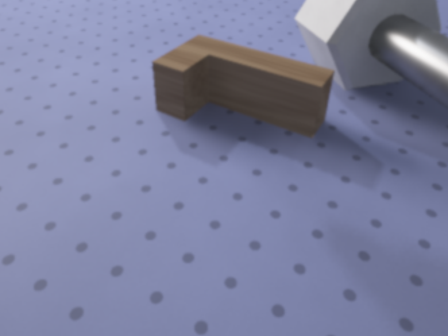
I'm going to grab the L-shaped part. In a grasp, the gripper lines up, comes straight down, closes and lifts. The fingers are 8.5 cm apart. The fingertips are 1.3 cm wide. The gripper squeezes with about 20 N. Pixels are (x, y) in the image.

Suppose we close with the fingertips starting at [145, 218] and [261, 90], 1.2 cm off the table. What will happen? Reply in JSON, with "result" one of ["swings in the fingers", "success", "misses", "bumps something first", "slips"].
{"result": "bumps something first"}
